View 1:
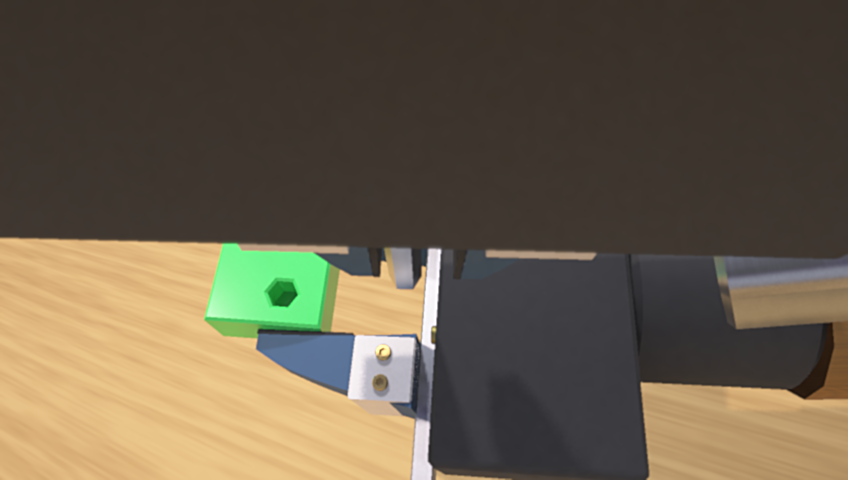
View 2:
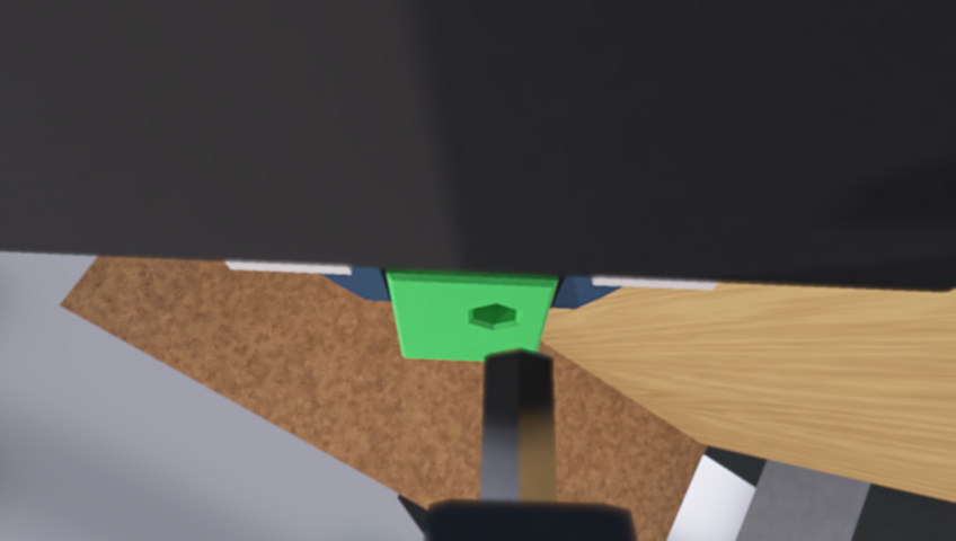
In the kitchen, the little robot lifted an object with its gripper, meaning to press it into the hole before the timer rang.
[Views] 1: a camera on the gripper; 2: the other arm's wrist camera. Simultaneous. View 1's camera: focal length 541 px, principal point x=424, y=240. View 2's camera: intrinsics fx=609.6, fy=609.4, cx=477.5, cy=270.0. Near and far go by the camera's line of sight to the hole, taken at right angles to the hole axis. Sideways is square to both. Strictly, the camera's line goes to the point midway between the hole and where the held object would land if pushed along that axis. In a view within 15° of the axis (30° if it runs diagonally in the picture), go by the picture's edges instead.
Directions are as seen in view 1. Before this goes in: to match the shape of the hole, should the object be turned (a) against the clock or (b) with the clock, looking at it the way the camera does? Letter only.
b
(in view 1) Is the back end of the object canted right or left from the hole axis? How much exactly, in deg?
left, 1.3°
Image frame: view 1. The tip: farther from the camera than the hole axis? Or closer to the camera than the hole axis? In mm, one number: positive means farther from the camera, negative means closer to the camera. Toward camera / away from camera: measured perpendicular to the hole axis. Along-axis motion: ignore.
-17.0
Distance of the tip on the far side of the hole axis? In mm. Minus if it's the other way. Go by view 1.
-17.0
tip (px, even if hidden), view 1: x=405, y=276
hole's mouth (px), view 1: x=282, y=293
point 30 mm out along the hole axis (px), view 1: x=255, y=252
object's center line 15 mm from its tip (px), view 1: x=403, y=253
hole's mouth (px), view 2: x=494, y=317
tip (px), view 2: x=517, y=360
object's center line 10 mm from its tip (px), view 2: x=517, y=453
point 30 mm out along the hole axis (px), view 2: x=491, y=489
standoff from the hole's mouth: 23.8 mm
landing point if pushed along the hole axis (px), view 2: x=517, y=189
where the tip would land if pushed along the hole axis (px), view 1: x=406, y=305
